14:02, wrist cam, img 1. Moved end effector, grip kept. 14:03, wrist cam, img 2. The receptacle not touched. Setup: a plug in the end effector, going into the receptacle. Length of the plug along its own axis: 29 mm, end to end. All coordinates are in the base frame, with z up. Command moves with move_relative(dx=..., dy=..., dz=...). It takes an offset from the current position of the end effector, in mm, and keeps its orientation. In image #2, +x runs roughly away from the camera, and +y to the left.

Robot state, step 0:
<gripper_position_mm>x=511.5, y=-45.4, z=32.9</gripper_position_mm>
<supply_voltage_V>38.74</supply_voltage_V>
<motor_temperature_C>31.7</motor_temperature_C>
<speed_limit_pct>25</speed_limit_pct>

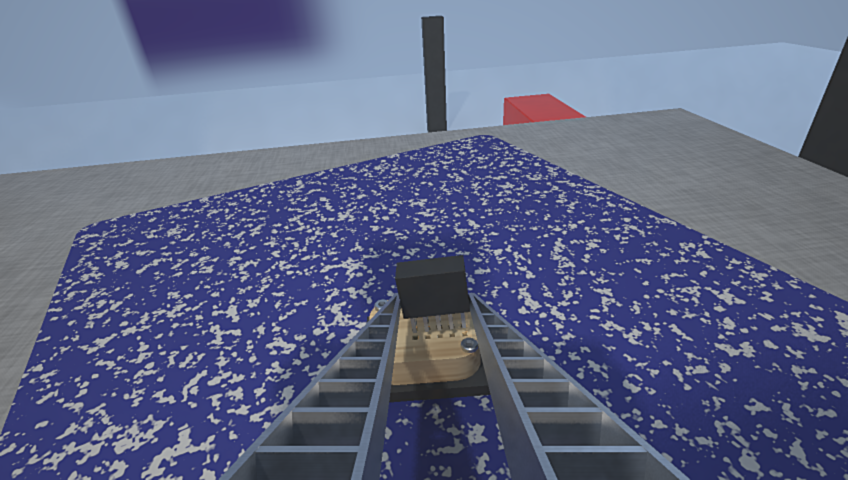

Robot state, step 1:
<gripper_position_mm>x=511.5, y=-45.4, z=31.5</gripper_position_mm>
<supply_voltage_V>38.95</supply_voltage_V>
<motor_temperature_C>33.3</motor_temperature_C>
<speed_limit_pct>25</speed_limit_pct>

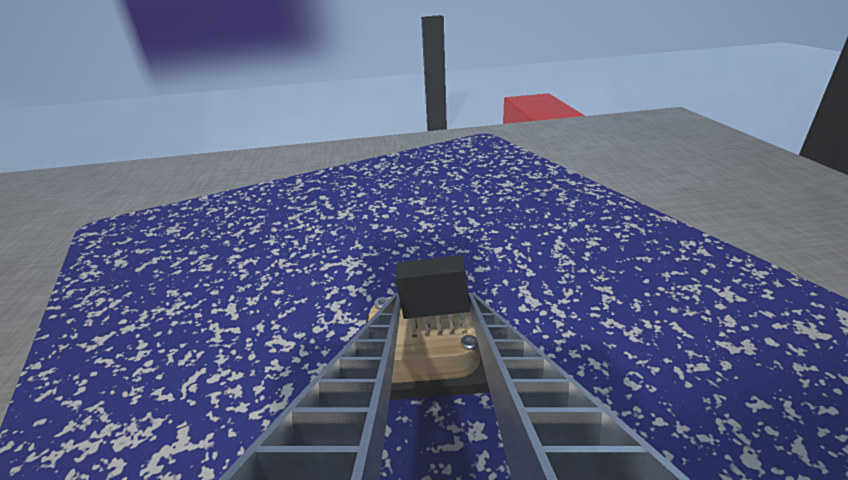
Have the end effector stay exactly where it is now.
move_relative(dx=0.0, dy=0.0, dz=0.0)
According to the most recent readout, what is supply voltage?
38.95 V
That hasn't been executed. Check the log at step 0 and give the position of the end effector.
x=511.5, y=-45.4, z=32.9
